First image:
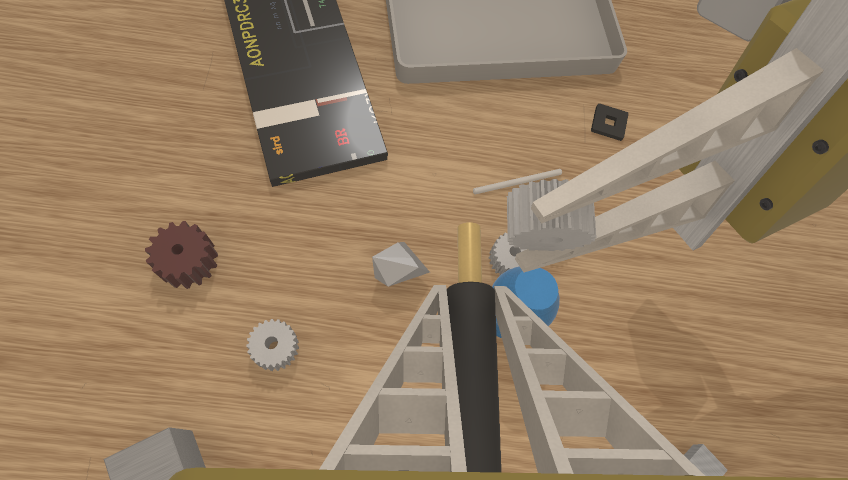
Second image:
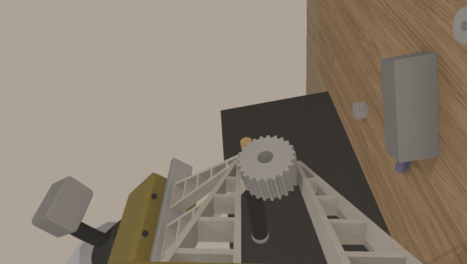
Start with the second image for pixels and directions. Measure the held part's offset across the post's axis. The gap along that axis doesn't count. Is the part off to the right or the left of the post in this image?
The right
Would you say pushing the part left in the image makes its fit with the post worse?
No
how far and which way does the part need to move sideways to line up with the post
11.9 mm left
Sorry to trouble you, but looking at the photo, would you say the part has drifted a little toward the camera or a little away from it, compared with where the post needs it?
toward
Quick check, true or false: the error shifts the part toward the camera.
True
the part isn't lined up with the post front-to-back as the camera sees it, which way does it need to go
back, away from the camera
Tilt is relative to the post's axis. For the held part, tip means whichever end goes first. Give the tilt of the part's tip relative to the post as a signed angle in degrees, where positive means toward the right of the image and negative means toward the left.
+7.9°
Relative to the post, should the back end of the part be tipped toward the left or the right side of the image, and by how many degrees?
Toward the right side, 7.9 degrees
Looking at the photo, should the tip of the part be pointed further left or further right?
It should be pointed further left.
